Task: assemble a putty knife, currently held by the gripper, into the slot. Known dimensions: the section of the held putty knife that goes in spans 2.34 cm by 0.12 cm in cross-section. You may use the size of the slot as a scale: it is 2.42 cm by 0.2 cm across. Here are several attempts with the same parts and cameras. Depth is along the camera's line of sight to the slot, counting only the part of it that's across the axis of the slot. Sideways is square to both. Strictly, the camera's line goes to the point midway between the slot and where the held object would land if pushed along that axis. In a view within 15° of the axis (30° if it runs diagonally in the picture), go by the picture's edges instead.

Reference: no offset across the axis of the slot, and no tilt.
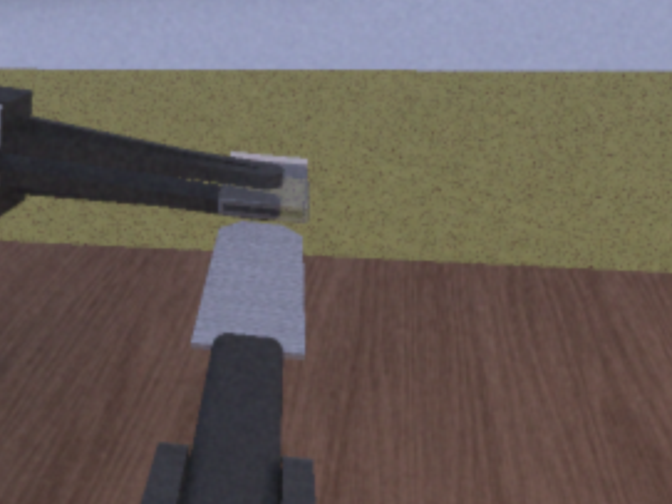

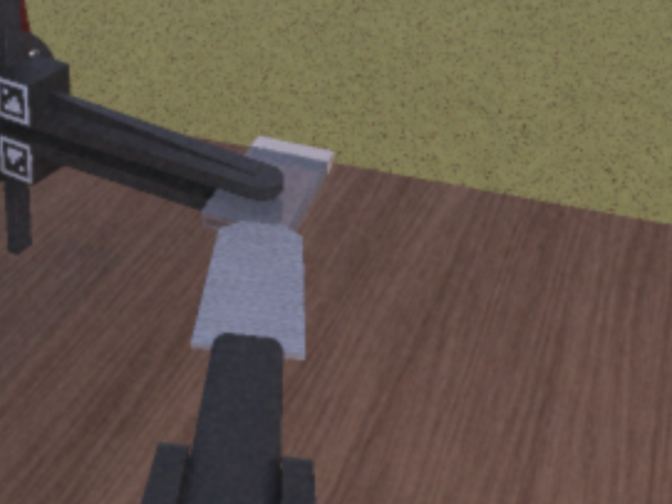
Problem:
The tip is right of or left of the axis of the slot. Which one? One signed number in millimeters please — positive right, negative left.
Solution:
3.5
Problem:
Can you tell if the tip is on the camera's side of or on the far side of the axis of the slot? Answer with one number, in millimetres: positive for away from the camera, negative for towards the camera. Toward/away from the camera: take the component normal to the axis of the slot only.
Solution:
-7.3
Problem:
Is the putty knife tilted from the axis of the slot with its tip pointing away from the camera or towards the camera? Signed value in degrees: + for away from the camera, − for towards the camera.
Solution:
19.8
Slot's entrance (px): (243, 230)
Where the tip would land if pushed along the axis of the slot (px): (264, 220)

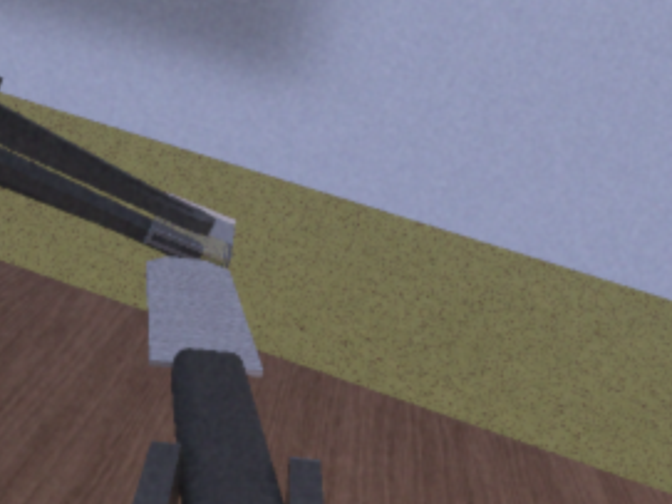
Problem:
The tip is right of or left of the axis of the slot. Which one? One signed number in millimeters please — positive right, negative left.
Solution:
0.4
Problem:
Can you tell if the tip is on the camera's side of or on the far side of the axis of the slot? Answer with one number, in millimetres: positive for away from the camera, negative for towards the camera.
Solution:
-4.1
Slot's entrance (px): (187, 251)
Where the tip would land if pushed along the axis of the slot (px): (192, 238)

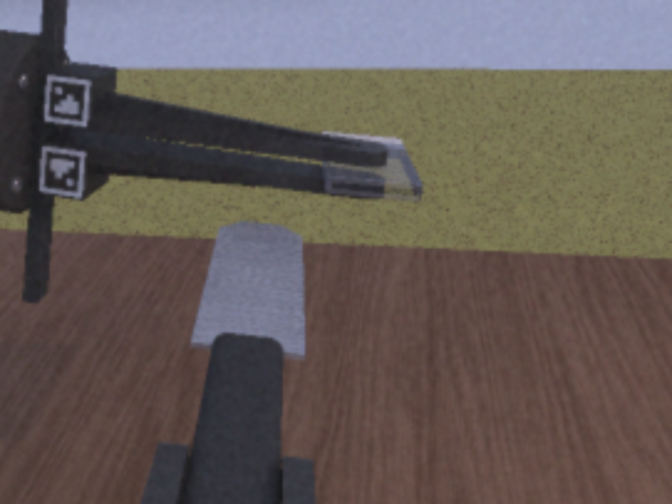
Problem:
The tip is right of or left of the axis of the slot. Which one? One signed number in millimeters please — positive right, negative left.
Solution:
-33.2
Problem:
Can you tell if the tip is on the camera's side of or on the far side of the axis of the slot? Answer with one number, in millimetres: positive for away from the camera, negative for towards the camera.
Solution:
7.3
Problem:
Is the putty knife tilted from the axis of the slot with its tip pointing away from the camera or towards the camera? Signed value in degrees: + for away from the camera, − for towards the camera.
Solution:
0.0
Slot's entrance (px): (374, 189)
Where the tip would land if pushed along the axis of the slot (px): (261, 221)

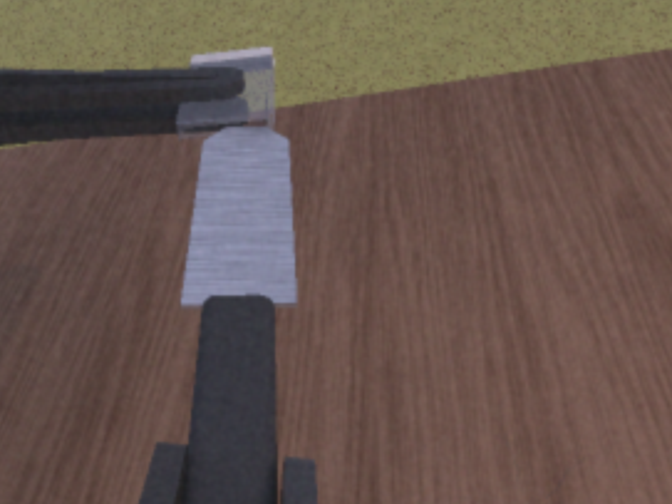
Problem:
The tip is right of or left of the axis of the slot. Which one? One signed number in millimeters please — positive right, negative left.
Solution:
6.1
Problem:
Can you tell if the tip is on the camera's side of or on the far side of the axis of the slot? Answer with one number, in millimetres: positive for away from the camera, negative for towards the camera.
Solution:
-0.6
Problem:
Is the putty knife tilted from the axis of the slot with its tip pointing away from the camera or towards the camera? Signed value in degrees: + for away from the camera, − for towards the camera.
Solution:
-2.4
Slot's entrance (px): (224, 127)
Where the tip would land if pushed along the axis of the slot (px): (246, 127)

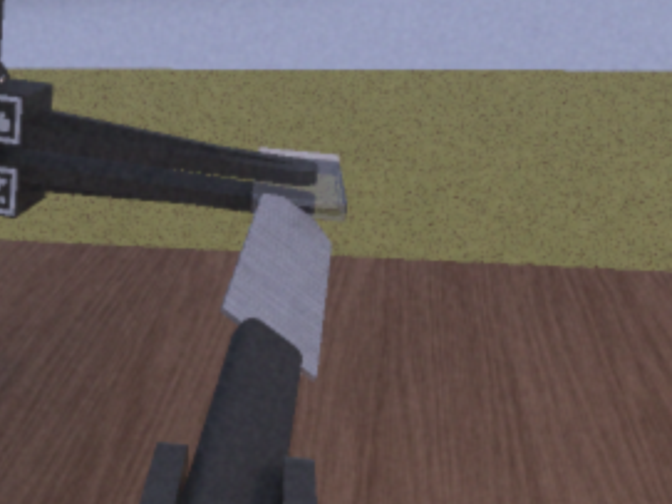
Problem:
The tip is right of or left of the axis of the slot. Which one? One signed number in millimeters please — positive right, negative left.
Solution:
-0.1
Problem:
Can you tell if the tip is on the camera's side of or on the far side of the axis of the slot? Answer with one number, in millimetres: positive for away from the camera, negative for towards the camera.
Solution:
-0.2
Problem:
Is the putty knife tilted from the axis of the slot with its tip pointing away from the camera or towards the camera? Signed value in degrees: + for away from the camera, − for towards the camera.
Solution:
-2.5
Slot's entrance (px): (298, 209)
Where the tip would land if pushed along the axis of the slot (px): (298, 208)
